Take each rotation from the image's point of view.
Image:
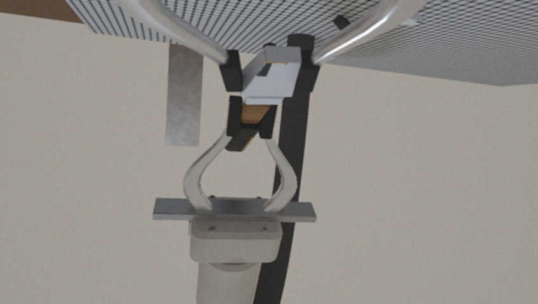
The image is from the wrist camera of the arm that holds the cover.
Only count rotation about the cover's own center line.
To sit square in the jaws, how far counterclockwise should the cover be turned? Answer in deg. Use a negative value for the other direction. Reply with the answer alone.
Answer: -4
